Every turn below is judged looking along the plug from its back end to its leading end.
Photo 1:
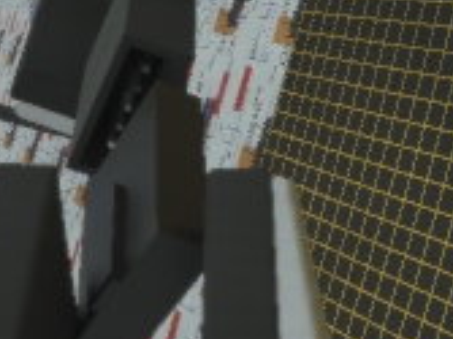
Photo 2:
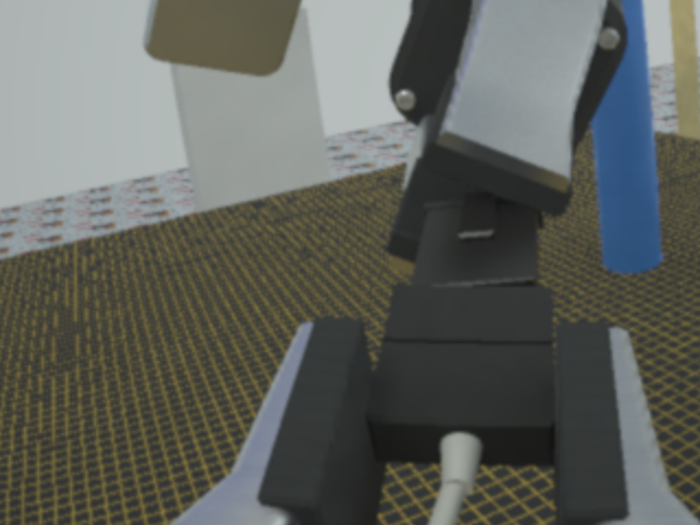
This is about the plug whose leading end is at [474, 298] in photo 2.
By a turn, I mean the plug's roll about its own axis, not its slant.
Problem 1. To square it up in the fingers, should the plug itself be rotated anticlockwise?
Yes
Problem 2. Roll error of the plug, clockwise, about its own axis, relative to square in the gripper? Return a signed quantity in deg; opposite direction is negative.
29
